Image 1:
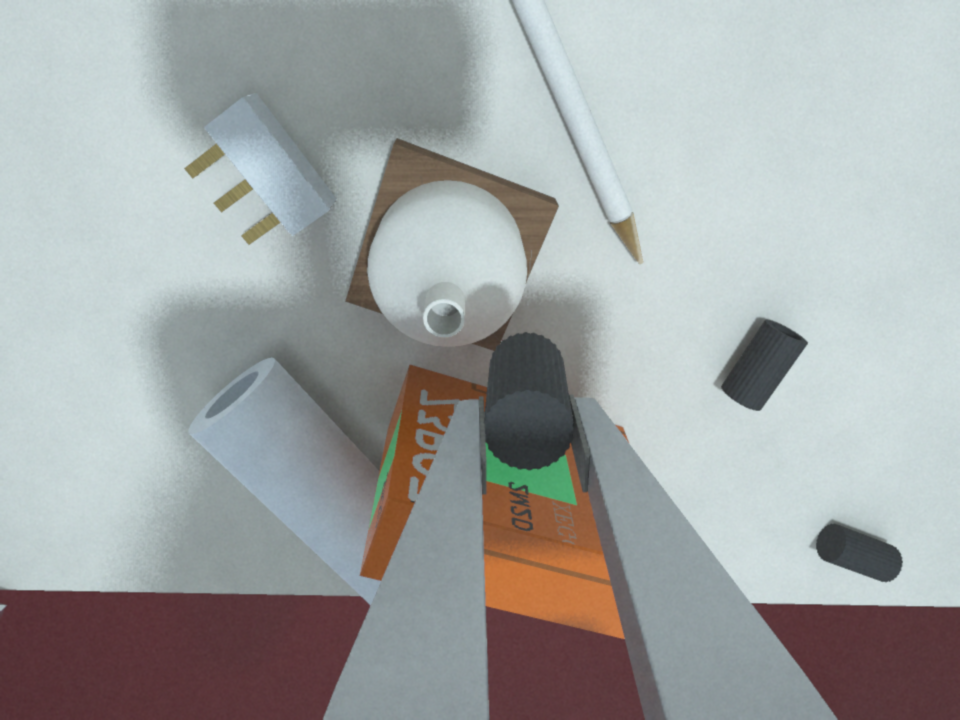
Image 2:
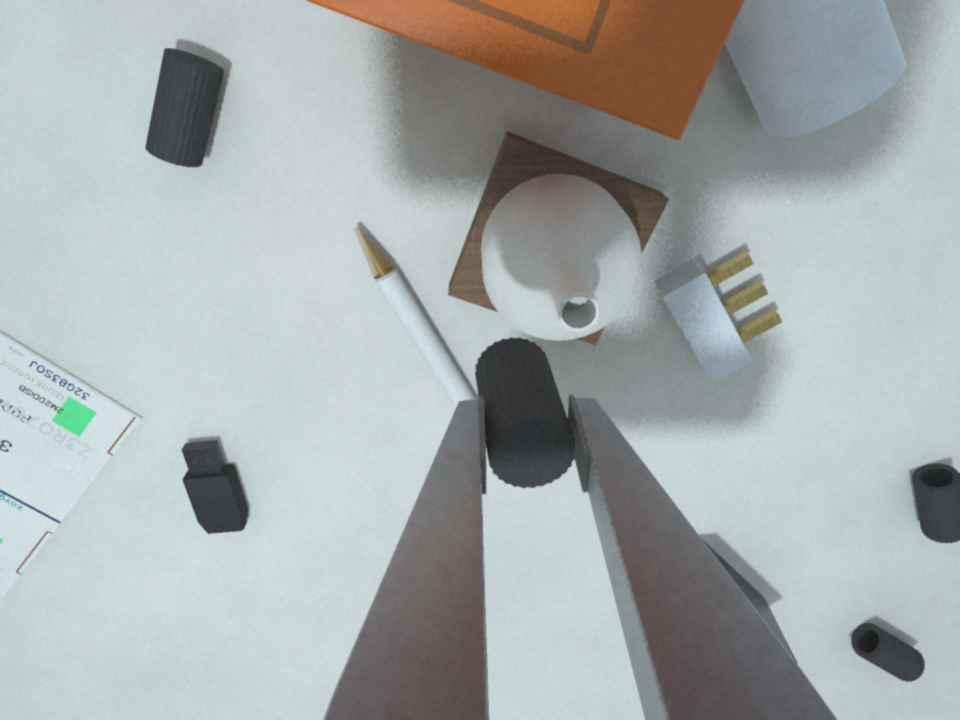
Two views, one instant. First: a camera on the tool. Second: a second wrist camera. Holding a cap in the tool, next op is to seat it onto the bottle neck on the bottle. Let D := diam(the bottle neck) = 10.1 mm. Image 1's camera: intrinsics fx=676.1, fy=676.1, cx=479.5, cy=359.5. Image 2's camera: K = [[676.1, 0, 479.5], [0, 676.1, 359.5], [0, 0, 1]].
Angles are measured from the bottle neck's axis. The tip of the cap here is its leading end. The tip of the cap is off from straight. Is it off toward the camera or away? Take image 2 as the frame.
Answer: toward
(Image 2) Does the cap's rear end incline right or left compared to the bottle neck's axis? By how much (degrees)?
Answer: right, 2.8 degrees
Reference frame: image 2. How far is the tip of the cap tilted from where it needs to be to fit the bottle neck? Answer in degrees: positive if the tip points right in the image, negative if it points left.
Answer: -2.8°
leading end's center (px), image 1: (526, 367)
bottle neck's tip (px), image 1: (444, 318)
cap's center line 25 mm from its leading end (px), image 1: (528, 424)
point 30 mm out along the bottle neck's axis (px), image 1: (439, 378)
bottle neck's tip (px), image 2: (578, 312)
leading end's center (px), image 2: (511, 369)
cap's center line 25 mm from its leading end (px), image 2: (530, 446)
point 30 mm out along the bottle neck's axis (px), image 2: (600, 372)
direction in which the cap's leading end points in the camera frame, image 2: [-0.09, -0.52, 0.85]
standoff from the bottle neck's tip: 27.0 mm
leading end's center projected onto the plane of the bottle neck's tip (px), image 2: (505, 316)
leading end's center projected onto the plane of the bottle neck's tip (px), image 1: (517, 315)
